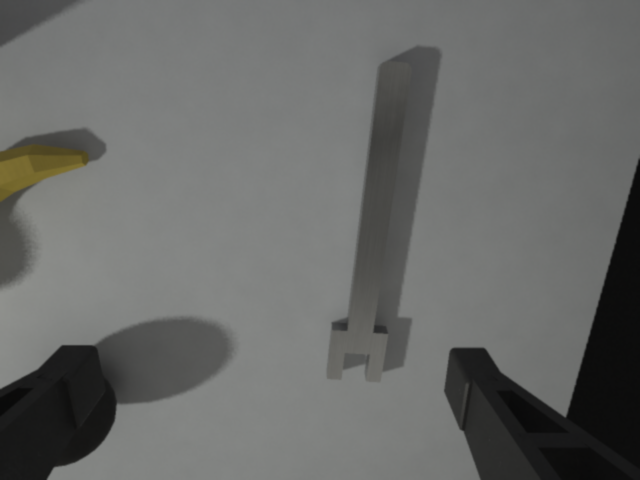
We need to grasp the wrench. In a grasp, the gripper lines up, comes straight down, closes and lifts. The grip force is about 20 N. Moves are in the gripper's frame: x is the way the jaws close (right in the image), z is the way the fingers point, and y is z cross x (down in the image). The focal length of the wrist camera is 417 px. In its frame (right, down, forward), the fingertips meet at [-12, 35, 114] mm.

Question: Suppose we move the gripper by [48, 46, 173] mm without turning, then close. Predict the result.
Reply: It's held firmly, and lifts cleanly.

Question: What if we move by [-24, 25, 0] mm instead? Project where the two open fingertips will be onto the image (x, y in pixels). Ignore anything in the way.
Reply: [35, 438] and [356, 439]

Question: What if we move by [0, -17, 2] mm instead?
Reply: [94, 312] and [451, 314]

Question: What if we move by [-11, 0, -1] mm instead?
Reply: [59, 371] and [407, 373]

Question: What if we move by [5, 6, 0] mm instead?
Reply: [122, 387] and [459, 389]

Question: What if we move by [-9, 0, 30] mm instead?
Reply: [117, 312] and [393, 314]

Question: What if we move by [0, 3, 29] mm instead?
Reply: [145, 321] and [420, 323]

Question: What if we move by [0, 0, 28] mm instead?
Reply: [143, 315] and [421, 317]
